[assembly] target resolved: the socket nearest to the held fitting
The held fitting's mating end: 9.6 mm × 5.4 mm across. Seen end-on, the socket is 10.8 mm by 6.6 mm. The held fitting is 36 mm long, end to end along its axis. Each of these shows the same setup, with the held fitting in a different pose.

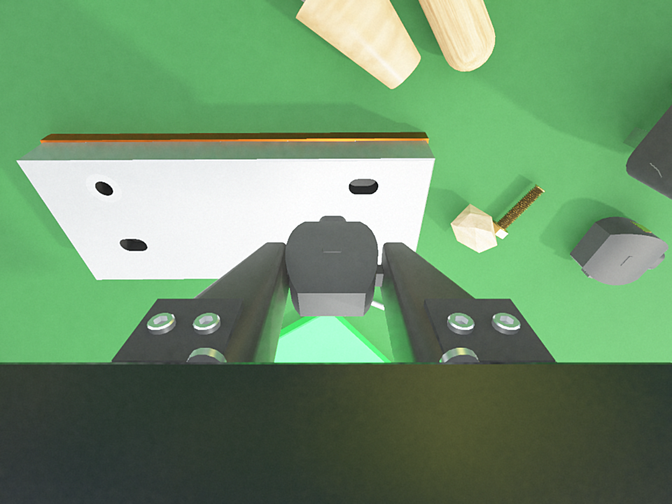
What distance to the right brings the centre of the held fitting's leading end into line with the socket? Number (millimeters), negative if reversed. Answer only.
11.5
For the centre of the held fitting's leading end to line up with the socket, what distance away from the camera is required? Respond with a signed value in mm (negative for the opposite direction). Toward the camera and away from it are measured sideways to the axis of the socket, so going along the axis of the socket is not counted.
-6.3
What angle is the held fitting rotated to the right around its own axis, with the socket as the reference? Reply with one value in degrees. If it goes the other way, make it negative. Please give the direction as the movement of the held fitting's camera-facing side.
0.0

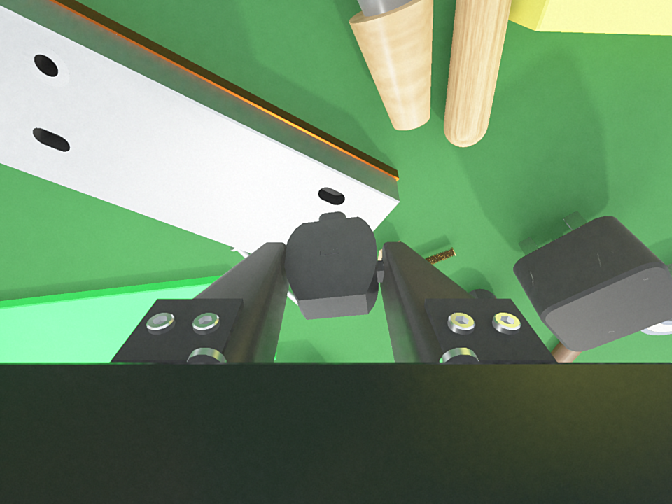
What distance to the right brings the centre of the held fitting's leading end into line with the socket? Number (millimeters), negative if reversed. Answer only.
-0.7
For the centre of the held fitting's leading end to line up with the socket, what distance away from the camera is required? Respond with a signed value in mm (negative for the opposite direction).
1.6
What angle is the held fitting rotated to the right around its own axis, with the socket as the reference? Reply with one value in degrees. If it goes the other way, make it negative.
-36.8

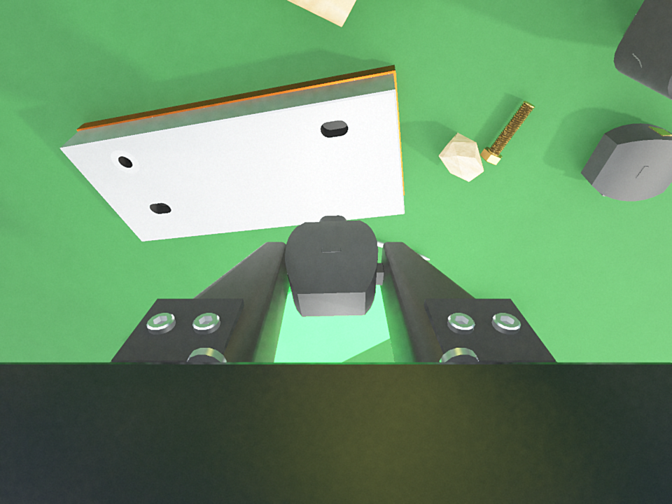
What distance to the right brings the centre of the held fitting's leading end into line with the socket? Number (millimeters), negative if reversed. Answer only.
-3.5
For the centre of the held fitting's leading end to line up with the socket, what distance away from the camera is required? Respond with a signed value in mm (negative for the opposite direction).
-15.6
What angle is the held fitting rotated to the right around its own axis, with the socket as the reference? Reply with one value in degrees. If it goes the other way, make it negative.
9.0

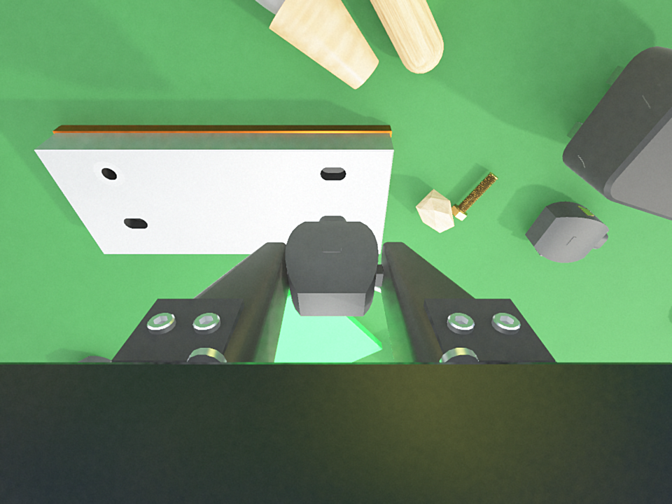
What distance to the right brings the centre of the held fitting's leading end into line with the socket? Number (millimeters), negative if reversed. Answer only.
0.0
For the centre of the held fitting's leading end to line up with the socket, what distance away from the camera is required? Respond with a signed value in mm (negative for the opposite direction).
0.0
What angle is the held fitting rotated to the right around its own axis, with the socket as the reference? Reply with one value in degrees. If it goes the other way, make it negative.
0.0

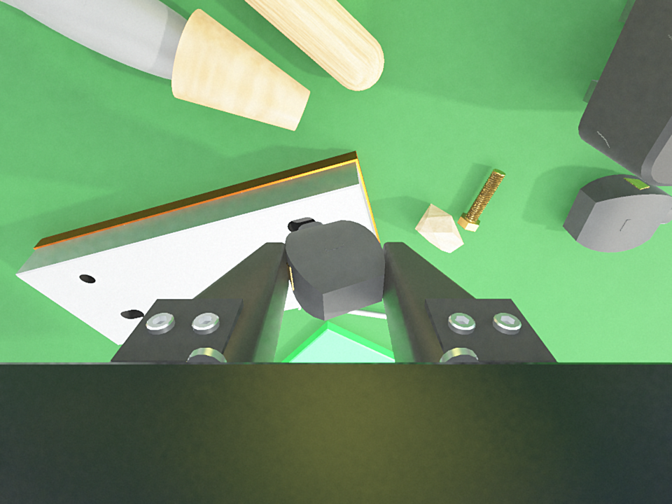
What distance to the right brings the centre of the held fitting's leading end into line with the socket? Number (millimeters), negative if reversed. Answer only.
-3.1
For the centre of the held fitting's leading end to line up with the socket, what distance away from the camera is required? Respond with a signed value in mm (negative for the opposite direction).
1.8
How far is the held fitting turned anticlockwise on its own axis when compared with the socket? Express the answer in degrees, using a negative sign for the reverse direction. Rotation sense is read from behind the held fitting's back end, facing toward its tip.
-16.0

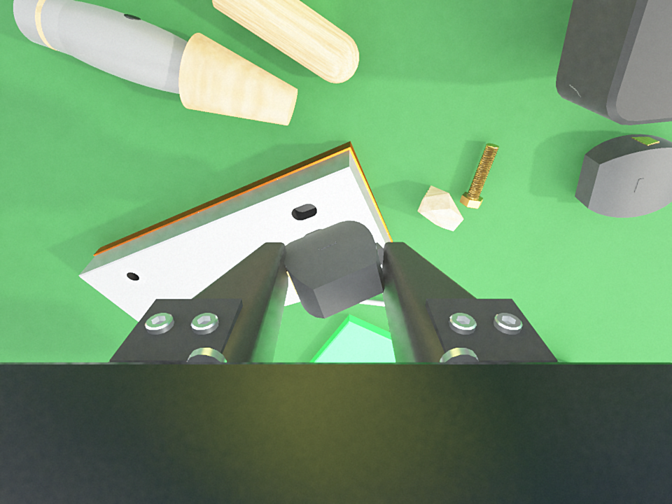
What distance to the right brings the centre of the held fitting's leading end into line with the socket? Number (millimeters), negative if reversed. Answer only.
-5.2
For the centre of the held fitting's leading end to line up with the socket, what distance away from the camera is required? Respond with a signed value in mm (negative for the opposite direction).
1.6
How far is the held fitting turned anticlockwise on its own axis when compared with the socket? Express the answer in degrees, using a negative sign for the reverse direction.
-10.7

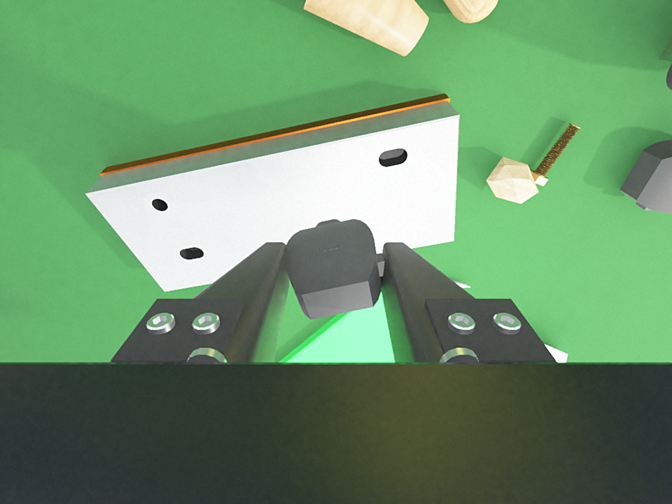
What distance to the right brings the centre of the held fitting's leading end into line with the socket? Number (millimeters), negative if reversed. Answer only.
26.8
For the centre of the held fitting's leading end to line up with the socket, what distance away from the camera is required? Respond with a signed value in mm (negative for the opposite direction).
-10.2
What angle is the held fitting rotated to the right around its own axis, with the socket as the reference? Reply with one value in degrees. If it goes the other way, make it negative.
0.2

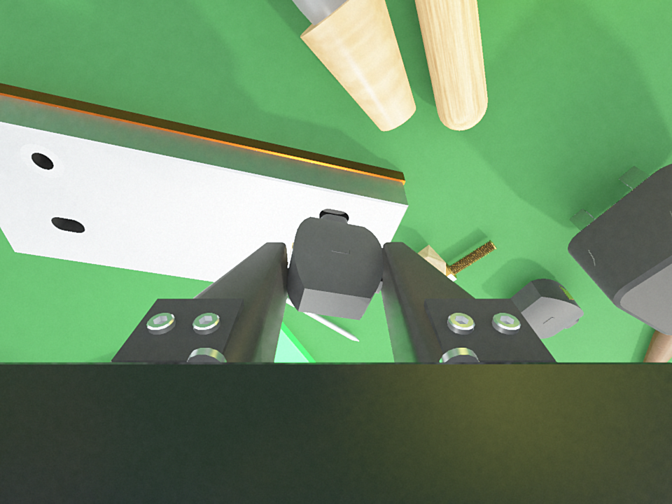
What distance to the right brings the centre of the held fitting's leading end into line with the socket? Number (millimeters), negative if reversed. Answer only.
0.0
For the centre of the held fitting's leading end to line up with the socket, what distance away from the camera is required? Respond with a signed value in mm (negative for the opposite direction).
-0.2
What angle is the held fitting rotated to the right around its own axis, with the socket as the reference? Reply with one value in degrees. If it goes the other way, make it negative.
0.0
